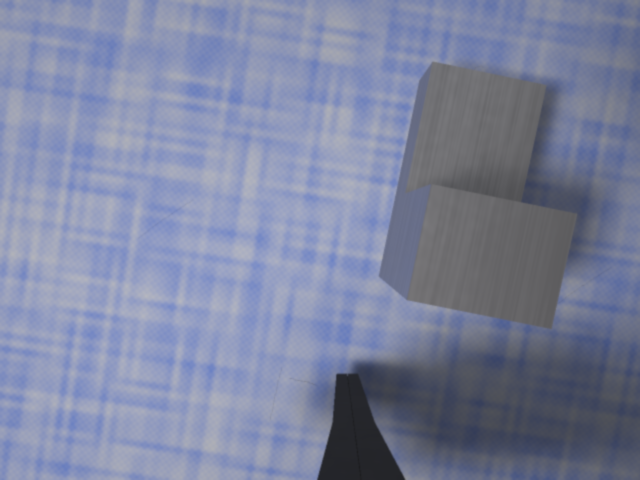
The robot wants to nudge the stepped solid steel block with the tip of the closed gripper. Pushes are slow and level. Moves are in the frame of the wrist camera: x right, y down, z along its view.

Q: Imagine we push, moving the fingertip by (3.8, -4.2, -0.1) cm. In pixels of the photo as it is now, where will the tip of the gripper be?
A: (451, 276)

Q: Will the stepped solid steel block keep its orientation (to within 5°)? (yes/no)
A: no
